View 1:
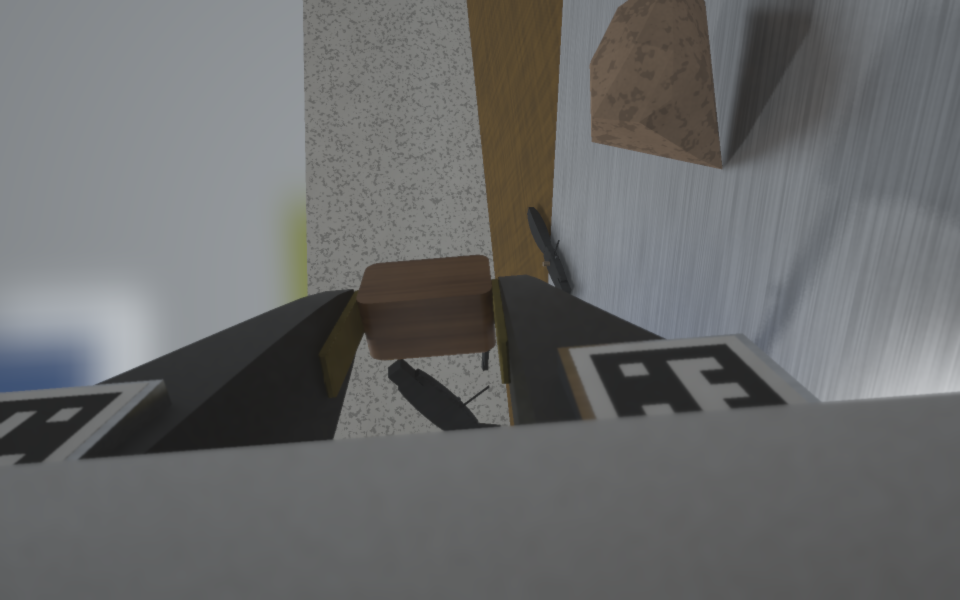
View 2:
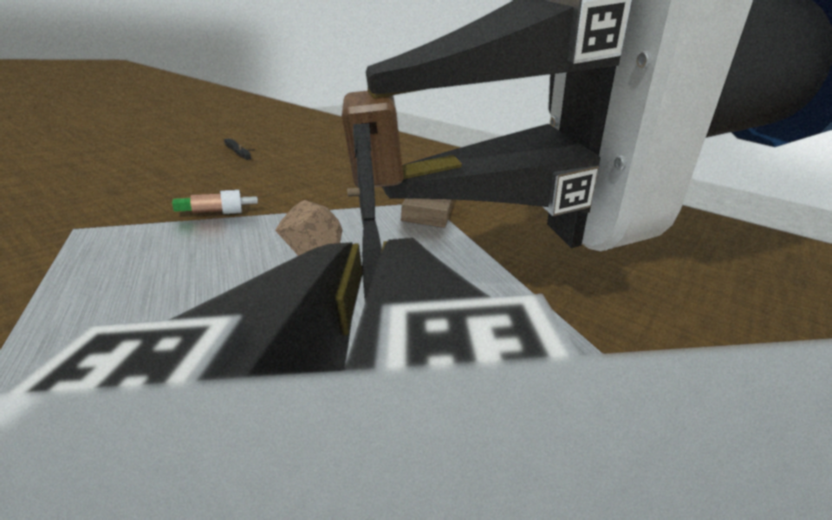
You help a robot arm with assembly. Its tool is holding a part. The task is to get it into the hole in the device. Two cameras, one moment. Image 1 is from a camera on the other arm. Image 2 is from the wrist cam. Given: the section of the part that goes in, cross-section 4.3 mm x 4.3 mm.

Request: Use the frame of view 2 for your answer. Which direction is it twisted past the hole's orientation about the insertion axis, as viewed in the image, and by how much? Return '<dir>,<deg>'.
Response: clockwise,9
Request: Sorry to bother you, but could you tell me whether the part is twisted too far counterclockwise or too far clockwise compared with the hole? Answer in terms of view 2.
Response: Clockwise
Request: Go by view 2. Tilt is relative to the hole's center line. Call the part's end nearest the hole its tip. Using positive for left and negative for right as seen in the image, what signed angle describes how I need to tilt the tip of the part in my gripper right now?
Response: -4°
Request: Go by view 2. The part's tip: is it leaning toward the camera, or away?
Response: toward
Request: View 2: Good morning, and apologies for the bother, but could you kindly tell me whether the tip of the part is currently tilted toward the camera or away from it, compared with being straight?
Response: Toward
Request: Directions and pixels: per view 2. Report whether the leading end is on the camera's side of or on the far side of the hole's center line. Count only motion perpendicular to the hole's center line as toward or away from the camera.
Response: camera's side
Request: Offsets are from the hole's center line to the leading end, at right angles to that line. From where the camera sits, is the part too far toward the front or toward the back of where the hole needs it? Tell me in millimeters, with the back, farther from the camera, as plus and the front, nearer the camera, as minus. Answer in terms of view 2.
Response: -4.2 mm
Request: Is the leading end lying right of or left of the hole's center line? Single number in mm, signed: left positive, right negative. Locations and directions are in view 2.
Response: 2.6
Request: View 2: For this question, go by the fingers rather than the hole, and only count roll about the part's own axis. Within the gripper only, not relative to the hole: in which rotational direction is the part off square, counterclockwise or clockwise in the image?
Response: Clockwise
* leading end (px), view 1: [394, 367]
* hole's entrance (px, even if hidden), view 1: [405, 338]
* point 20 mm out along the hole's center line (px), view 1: [417, 401]
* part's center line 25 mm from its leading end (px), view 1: [459, 421]
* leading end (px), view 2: [360, 128]
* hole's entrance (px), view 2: [369, 129]
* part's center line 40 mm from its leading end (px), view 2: [372, 263]
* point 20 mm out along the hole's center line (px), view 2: [370, 157]
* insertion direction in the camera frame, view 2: [-0.09, -0.60, 0.79]
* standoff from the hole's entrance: 9.9 mm
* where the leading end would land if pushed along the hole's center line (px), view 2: [361, 115]
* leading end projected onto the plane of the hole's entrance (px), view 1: [387, 334]
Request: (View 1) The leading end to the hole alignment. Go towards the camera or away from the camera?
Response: towards
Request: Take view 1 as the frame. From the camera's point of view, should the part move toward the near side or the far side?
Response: Toward the near side.
